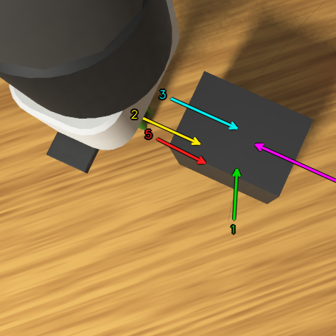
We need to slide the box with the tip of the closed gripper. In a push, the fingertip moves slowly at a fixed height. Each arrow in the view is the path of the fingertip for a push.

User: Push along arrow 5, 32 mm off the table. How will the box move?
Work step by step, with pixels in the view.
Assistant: The push goes from (157, 139) to (204, 162).
In the view, it goes mostly right.
The center of mass is at (238, 144).
The push's line passes below the center of mass.
Pushing right, below the center of mass, turns it counterclockwise.
Answer: It slides, and turns counterclockwise by about 15° (seen from above).
